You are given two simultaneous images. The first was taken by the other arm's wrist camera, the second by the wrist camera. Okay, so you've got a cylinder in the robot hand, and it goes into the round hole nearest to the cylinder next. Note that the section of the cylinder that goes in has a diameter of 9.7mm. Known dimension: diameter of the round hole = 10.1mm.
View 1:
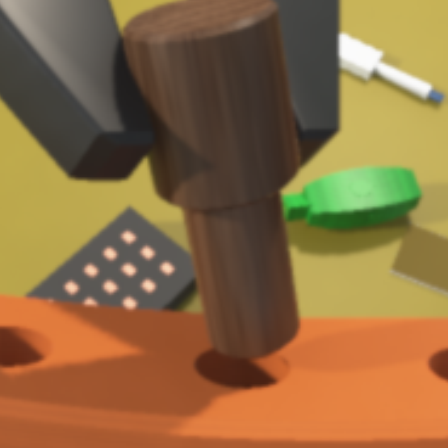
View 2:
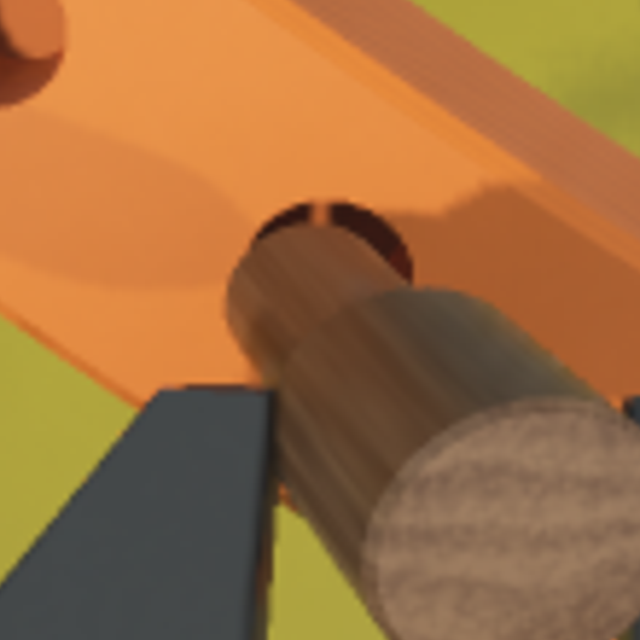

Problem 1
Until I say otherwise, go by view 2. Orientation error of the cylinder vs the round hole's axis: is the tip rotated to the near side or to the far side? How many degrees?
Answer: Far side, 2 deg

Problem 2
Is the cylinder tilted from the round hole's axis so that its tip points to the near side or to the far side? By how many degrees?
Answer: Far side, 2 deg

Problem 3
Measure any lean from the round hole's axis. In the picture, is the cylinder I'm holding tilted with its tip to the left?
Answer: Yes

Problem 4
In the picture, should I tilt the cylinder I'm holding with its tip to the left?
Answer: No
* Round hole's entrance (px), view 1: [242, 366]
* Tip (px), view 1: [255, 338]
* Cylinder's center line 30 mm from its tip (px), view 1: [208, 70]
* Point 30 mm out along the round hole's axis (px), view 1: [262, 85]
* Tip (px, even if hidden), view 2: [301, 294]
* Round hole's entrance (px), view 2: [328, 277]
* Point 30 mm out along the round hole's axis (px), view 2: [322, 497]
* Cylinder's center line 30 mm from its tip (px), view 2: [483, 500]
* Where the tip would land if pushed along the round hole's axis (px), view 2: [302, 277]
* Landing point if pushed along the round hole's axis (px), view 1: [253, 362]

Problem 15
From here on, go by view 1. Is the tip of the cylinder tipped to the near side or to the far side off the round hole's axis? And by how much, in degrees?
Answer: Far side, 12 deg
